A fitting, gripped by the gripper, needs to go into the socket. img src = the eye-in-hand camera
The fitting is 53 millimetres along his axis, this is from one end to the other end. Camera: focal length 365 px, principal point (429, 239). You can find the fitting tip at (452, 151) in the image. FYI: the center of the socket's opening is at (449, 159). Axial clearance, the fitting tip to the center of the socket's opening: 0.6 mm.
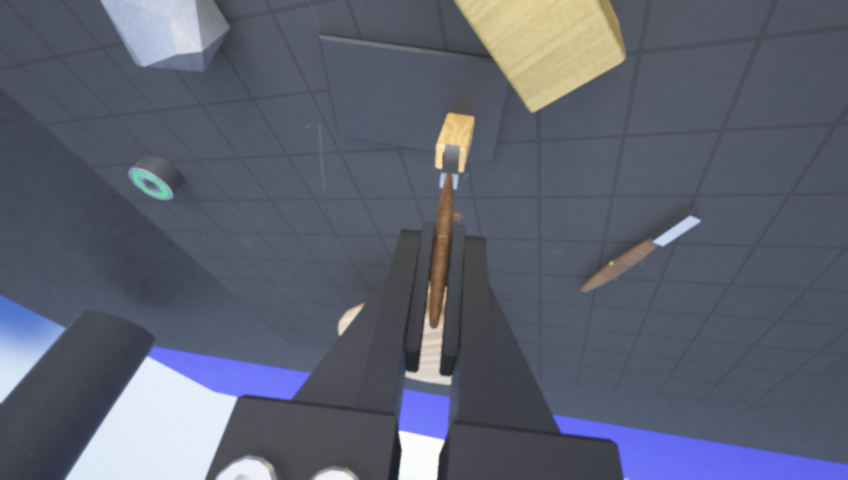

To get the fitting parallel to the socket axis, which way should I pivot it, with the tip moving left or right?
right
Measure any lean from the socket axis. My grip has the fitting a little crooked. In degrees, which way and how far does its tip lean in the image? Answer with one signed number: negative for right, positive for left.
5°
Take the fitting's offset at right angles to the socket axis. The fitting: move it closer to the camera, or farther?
Farther
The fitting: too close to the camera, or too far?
Too close
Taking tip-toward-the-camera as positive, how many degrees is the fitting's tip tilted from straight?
-11 degrees
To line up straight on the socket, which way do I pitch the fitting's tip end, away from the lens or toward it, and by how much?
Toward the lens, 11°
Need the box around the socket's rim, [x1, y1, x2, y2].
[441, 151, 458, 167]
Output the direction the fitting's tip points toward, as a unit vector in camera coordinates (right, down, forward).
[0.10, -0.66, 0.74]
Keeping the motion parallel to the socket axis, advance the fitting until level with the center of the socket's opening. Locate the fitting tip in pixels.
(452, 149)
